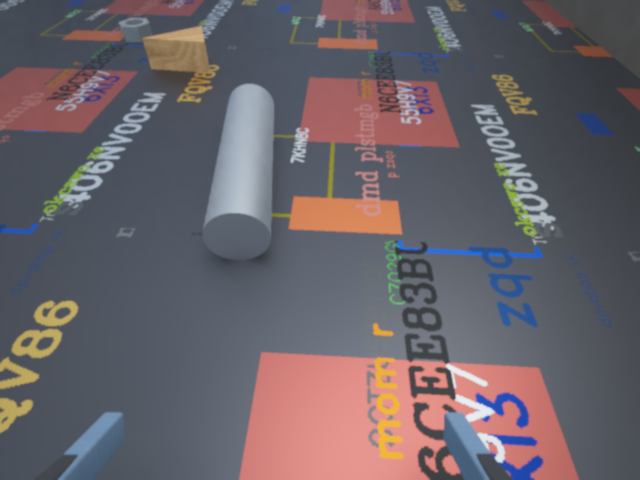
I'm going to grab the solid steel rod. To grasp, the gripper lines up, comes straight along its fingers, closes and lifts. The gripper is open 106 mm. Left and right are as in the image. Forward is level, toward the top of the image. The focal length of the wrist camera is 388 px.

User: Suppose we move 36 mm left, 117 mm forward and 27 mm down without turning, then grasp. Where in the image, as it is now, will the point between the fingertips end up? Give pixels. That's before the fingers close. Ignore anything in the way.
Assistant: (239, 234)

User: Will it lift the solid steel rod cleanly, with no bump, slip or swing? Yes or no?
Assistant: No
